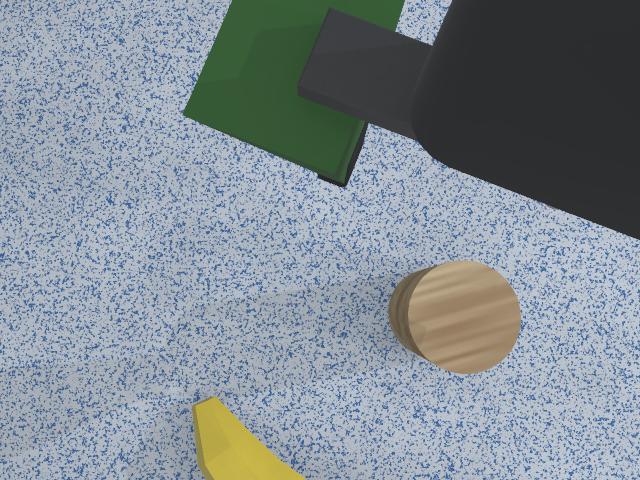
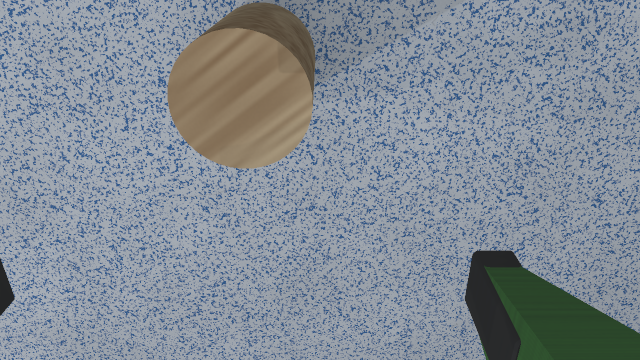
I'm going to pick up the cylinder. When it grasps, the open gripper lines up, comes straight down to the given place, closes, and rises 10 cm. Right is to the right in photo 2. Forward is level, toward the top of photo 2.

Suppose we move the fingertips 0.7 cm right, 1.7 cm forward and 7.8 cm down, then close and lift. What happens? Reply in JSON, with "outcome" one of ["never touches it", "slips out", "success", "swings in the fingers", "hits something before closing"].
{"outcome": "success"}

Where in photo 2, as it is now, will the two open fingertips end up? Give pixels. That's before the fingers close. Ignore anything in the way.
(139, 101) and (433, 101)

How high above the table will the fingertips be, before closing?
2.9 cm

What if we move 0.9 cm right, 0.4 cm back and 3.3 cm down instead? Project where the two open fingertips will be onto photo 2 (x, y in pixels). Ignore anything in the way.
(107, 217) and (465, 218)

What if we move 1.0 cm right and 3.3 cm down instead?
(109, 204) and (472, 204)
